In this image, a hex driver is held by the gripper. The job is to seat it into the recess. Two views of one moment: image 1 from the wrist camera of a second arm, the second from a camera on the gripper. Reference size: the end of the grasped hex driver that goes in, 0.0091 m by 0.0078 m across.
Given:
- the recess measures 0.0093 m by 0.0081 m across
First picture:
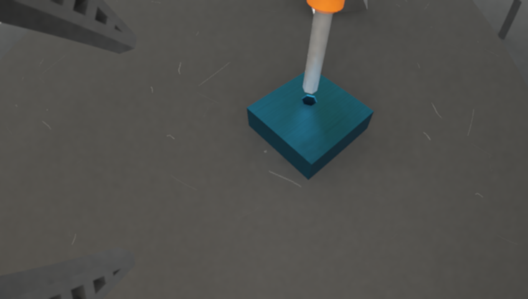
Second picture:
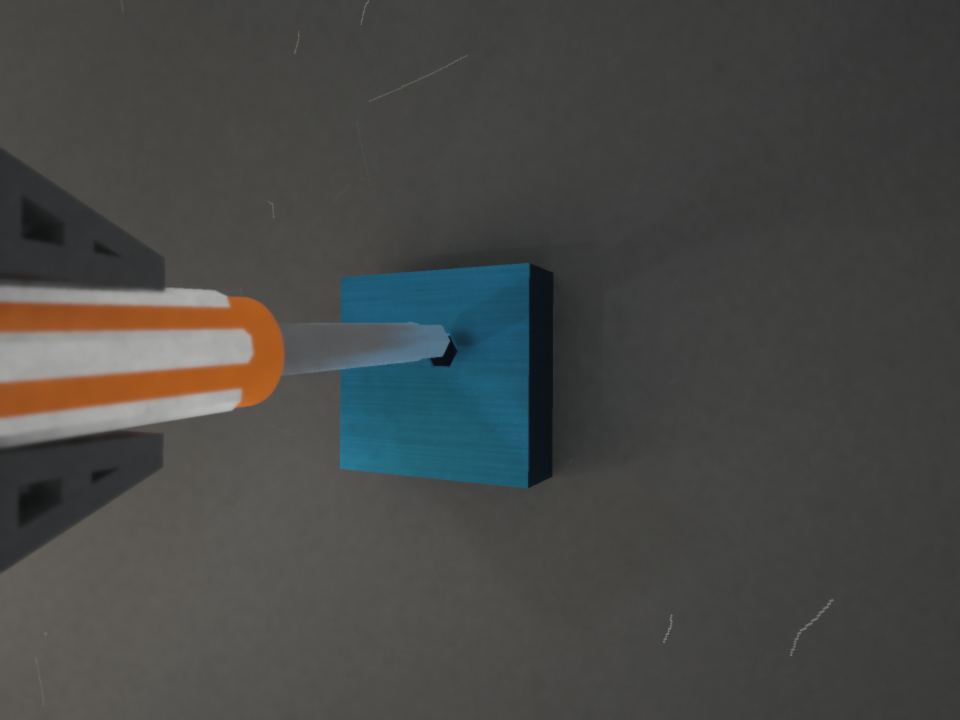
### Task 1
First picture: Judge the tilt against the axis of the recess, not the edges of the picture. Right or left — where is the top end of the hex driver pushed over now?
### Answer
It is pushed over to the right.
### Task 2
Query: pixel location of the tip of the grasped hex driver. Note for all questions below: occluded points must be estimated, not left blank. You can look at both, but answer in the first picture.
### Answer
[309, 89]
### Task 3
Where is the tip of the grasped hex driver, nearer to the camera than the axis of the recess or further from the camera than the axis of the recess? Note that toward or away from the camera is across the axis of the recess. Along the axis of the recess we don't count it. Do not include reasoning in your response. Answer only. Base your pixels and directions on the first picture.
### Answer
Further
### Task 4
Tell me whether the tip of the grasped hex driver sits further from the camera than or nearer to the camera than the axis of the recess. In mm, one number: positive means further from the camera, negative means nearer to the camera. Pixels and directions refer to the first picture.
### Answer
3.2
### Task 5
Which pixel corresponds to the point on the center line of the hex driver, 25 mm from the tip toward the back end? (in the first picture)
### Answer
[315, 58]
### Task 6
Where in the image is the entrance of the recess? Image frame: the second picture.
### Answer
[440, 350]
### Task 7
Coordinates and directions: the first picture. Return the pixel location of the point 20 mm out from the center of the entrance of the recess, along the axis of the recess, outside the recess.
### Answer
[312, 75]
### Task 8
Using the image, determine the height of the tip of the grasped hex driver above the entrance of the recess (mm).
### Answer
6.4 mm
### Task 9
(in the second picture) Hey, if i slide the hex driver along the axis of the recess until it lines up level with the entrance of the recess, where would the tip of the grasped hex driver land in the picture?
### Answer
[448, 341]
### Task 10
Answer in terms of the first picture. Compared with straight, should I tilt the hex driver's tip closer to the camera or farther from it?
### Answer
Closer to the camera.
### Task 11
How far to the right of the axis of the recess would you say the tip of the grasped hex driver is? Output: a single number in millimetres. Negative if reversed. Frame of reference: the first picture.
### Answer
-0.5
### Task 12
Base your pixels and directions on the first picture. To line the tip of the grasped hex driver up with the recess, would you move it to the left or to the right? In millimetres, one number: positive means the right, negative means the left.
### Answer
0.5
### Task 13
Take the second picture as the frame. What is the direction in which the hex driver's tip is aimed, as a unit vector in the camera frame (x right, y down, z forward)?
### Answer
[0.45, -0.06, 0.89]
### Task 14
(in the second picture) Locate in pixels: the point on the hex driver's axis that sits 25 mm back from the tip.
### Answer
[375, 344]
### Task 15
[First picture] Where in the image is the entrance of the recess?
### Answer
[309, 100]
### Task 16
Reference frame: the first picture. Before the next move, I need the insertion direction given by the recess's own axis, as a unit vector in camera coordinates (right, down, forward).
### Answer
[0.04, 0.57, 0.82]
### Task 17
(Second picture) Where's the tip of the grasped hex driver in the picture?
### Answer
[435, 340]
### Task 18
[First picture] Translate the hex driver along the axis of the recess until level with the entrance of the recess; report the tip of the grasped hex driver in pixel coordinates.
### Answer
[308, 96]
